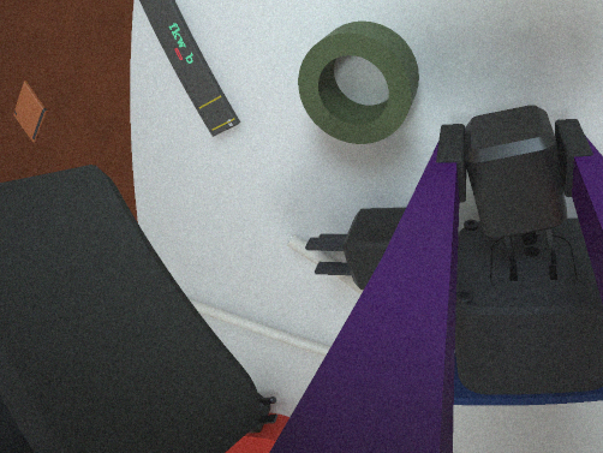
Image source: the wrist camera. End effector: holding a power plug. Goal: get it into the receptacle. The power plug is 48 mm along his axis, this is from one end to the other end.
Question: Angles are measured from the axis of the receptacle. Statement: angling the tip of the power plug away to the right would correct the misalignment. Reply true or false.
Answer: false

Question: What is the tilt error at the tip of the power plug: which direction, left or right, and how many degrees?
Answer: Right, 10.0°

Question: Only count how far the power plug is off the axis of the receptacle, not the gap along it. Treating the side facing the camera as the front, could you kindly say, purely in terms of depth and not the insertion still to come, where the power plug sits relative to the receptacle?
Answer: Behind it

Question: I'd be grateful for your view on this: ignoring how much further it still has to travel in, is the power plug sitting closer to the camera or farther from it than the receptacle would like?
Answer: farther
